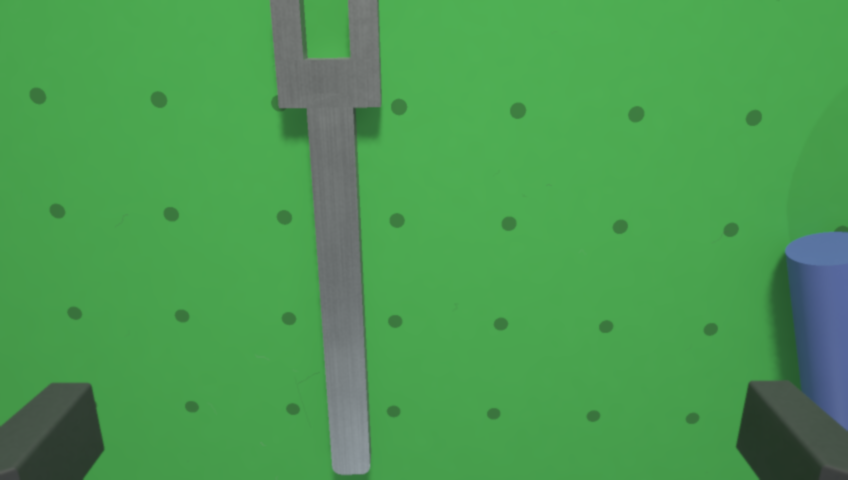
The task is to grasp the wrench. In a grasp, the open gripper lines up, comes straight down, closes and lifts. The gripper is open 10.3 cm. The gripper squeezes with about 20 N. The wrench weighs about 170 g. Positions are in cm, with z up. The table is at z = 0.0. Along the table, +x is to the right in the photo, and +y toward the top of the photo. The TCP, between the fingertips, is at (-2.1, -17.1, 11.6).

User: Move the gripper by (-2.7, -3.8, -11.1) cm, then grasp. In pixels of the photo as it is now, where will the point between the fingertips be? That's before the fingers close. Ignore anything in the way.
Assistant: (343, 319)

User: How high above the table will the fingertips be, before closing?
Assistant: 0.5 cm

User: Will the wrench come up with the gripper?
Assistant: Yes

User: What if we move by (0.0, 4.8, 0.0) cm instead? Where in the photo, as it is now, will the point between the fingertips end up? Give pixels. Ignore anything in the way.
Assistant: (420, 112)

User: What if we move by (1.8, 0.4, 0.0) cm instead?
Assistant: (532, 396)

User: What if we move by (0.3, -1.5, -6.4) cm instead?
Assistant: (431, 318)

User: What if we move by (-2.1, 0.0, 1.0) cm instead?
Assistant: (277, 458)

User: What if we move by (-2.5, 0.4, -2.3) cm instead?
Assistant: (292, 329)

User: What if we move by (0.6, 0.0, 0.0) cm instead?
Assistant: (460, 416)

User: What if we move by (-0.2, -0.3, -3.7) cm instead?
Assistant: (409, 327)
